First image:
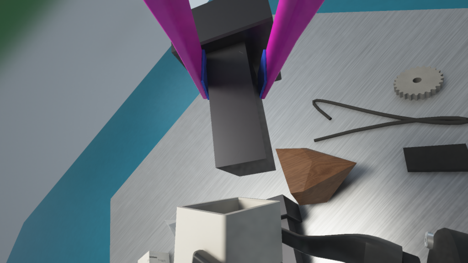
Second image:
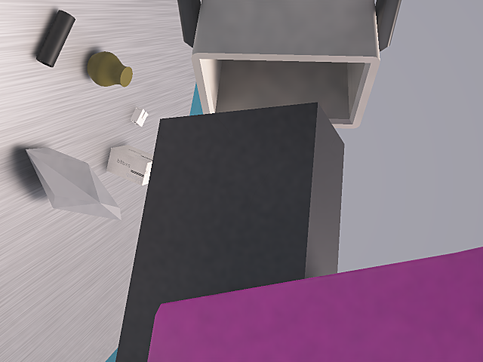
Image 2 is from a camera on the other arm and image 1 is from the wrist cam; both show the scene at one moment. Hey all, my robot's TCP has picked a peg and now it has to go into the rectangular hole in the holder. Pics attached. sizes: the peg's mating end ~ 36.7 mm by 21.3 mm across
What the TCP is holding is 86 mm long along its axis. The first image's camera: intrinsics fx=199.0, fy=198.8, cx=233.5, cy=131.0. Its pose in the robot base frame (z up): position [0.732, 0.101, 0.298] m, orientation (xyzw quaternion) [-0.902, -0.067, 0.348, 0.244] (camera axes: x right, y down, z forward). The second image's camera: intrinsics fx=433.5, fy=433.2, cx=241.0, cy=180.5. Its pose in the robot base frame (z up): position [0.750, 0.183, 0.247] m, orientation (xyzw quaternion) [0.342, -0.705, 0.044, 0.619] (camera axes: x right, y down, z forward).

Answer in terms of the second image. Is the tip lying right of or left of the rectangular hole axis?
left
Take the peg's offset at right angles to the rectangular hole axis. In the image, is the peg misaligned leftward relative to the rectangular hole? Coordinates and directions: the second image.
Yes
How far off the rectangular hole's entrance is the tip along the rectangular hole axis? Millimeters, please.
16 mm
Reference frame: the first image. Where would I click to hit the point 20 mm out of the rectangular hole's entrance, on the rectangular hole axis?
(233, 159)
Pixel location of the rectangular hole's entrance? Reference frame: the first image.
(232, 203)
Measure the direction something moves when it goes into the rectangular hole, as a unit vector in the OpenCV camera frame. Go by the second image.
[0.08, -0.88, 0.46]
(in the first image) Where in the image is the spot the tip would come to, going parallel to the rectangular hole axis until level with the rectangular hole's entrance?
(250, 203)
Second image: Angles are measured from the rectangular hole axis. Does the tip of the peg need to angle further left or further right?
Further left
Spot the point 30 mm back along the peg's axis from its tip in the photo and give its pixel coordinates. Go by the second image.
(237, 264)
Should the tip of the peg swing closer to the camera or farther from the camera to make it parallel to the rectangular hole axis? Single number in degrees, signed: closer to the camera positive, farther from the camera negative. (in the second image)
-12
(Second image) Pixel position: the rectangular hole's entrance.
(282, 94)
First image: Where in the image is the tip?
(250, 169)
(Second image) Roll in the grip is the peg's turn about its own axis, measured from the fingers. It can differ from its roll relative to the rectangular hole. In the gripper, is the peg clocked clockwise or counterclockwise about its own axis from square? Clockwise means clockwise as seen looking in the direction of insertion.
clockwise
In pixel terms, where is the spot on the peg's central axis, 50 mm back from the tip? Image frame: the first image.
(236, 82)
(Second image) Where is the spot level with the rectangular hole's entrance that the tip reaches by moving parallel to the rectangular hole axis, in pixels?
(257, 78)
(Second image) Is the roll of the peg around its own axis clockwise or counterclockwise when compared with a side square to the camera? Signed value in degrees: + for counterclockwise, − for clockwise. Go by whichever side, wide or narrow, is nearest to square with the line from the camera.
27
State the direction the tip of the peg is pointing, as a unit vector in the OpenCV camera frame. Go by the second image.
[0.12, -0.95, 0.28]
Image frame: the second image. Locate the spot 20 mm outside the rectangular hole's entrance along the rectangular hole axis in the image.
(279, 162)
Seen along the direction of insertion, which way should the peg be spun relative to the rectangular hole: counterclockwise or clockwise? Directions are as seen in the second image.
It should be spun clockwise.
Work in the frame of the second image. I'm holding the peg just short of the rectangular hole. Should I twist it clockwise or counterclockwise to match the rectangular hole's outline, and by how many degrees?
Clockwise, 22 degrees.
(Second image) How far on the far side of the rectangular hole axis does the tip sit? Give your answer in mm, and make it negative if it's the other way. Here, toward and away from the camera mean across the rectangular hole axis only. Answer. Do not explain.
-5
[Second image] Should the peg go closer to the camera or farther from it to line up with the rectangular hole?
Farther
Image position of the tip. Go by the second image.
(253, 131)
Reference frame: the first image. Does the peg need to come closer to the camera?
Yes.
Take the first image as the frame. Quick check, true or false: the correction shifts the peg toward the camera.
True
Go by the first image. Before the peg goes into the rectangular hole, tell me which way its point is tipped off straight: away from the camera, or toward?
Toward
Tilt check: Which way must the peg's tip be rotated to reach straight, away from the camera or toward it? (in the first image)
The tip must be rotated 9° away from the camera.
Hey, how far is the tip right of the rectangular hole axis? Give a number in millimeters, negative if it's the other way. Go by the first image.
8
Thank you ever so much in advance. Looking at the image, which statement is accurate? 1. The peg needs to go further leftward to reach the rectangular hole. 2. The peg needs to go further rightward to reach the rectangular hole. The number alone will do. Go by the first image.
1
